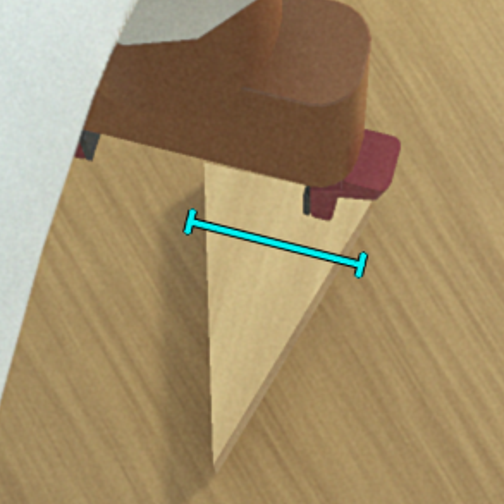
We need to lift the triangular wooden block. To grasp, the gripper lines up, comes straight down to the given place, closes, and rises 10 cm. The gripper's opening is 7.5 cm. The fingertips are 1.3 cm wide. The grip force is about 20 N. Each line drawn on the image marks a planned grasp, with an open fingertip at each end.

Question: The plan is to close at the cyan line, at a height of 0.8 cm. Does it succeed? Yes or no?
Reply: Yes
